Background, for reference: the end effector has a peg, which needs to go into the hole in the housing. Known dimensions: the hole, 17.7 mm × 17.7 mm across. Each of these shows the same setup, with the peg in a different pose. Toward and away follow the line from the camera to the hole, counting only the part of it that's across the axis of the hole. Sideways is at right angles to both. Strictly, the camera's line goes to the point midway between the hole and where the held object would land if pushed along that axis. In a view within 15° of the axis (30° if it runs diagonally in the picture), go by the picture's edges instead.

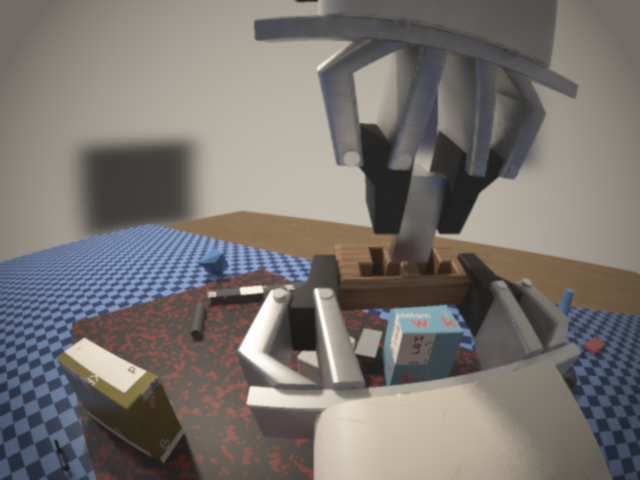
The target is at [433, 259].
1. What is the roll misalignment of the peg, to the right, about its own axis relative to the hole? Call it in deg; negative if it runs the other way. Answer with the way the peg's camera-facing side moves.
-1
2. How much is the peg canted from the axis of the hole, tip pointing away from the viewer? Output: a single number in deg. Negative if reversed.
-3
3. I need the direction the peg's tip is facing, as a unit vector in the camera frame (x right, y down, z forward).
[0.00, 0.84, 0.54]
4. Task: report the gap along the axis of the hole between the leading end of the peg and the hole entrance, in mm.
2.9

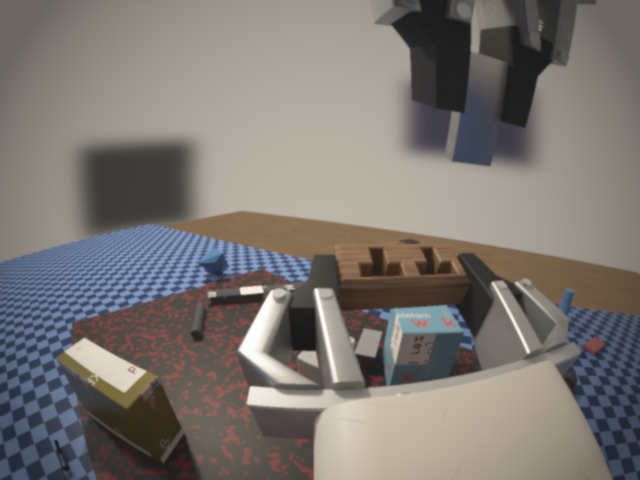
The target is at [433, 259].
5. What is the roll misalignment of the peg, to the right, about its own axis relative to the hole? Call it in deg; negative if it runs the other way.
0
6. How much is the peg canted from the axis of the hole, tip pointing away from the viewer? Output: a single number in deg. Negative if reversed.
0
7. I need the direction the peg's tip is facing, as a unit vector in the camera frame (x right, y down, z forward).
[0.00, 0.81, 0.58]
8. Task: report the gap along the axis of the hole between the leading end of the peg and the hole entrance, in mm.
47.0

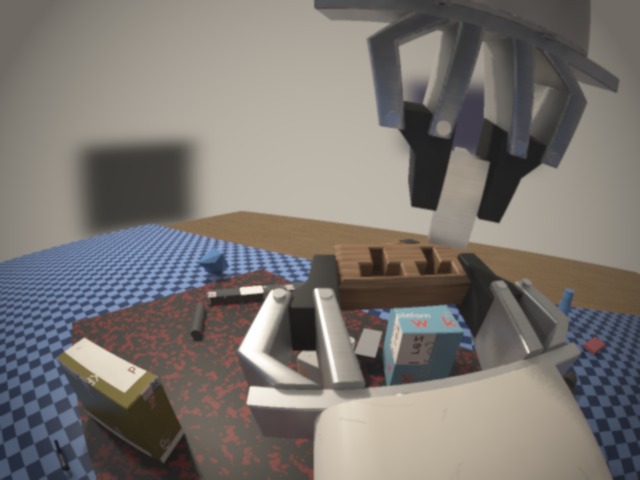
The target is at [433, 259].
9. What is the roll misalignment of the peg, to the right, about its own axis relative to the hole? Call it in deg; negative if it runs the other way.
-19
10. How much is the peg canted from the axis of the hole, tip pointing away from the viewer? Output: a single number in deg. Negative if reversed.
-2
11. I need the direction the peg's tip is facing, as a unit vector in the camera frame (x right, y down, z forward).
[0.01, 0.84, 0.55]
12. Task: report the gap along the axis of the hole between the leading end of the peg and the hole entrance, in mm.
12.2

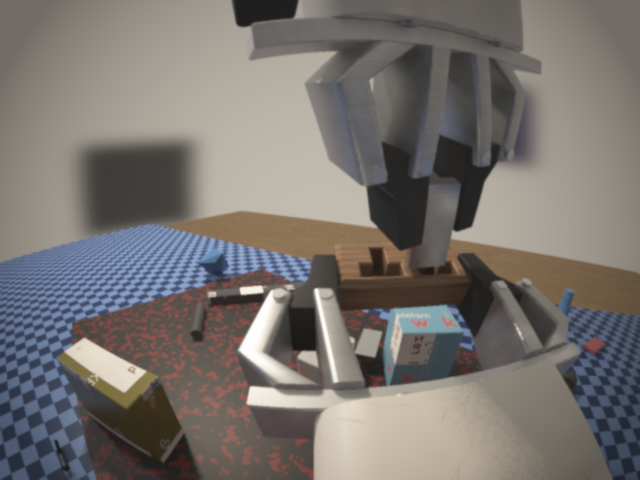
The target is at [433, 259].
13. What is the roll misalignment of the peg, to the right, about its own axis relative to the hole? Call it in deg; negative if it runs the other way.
-1
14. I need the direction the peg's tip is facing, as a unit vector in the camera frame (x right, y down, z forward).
[0.10, 0.81, 0.58]
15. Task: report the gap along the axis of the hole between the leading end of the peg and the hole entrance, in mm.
2.8

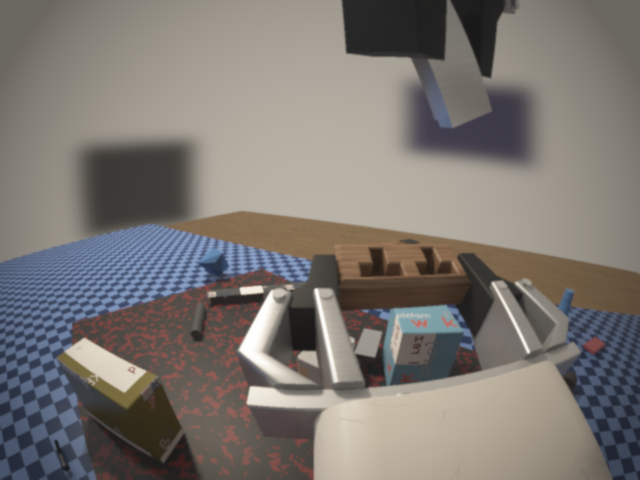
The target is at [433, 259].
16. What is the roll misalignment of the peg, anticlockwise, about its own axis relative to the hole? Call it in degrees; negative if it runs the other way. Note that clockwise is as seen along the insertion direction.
13
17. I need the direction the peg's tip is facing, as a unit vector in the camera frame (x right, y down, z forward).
[0.43, 0.79, 0.44]
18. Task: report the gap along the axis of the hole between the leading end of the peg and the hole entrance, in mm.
61.5

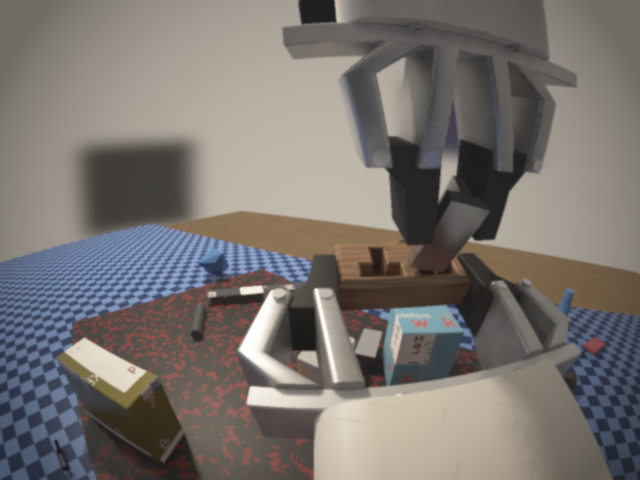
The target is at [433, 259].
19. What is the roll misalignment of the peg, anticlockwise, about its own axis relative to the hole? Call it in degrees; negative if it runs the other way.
-4
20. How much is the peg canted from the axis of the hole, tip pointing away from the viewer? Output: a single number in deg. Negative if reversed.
8
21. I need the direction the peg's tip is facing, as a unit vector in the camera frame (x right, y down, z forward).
[-0.14, 0.64, 0.76]
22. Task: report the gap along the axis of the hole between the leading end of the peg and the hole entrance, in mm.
3.2

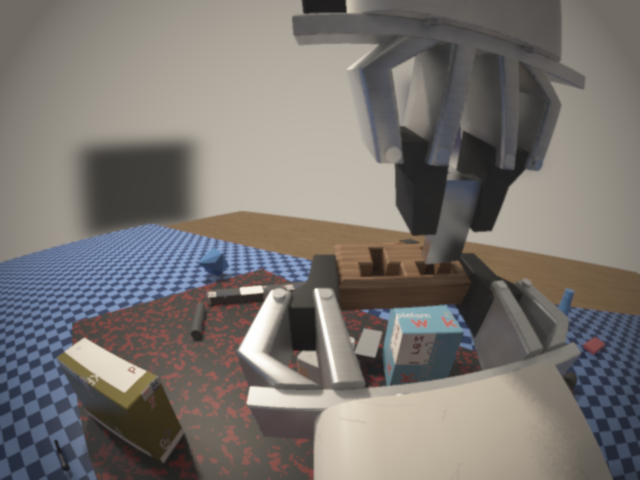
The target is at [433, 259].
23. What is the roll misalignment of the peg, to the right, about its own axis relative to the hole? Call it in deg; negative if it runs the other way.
2
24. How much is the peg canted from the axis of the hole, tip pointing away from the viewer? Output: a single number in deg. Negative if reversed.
2
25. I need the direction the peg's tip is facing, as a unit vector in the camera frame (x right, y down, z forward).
[0.05, 0.81, 0.59]
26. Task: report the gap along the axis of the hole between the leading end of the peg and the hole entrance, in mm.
4.9
